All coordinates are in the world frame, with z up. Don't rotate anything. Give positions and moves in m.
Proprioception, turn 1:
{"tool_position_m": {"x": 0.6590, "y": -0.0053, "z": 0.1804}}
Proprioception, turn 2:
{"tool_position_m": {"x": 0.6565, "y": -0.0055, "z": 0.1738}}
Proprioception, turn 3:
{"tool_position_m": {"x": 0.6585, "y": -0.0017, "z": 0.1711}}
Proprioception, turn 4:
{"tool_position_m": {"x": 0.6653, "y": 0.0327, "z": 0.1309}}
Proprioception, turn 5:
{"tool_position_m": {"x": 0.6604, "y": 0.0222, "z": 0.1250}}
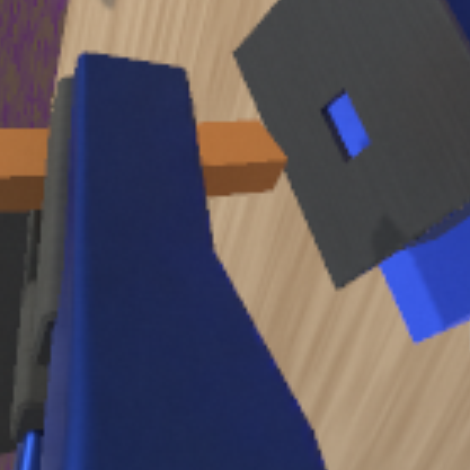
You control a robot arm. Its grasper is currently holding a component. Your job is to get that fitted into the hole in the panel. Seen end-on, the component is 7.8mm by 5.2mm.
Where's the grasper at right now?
{"x": 0.6604, "y": 0.0222, "z": 0.1250}
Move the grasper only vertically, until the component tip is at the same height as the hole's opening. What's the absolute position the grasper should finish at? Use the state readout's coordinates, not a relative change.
{"x": 0.6604, "y": 0.0222, "z": 0.1093}
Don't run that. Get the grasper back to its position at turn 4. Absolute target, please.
{"x": 0.6653, "y": 0.0327, "z": 0.1309}
